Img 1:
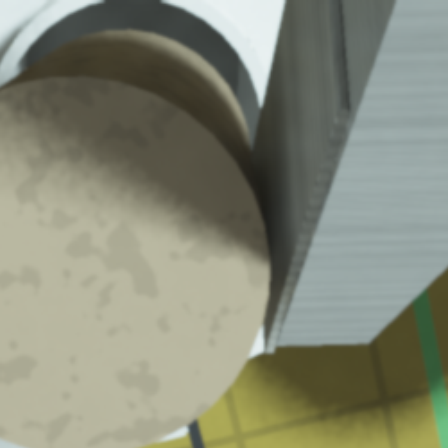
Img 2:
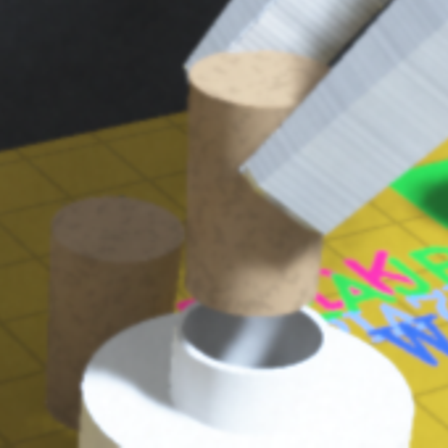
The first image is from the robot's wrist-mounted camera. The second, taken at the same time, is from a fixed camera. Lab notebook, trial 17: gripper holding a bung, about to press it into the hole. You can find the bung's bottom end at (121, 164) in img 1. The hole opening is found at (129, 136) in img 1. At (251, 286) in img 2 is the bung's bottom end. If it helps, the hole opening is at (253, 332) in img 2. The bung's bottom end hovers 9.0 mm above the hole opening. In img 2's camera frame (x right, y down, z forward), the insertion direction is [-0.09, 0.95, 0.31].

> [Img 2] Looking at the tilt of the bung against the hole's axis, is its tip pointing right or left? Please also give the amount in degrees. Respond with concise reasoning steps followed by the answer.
Tip at (251, 286)
30 mm back along its center line: (261, 131)
If it were straight, that would be at (265, 136)
The difference has a component of 4.4 px left
At about 5.65 px/mm, that's 4.4 / 5.65 = 0.8 mm
Its tail end leans asin(0.8 / 30) = 2° that way, so its tip points right
=> 2 degrees right
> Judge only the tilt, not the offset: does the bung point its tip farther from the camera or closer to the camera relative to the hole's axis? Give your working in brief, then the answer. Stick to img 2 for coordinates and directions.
If it were straight, the bung would be seen about 61° from end-on
It's seen about 64° from end-on
Its tail end leans 64 - 61 = 3° farther from the camera, so its tip points closer to the camera
=> closer
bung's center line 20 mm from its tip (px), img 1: (101, 212)
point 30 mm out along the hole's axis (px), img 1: (127, 202)
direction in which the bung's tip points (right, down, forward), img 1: [0.12, -0.41, 0.90]
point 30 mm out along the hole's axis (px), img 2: (267, 183)
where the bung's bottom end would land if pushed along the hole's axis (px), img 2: (246, 330)
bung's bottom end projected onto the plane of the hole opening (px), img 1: (122, 146)
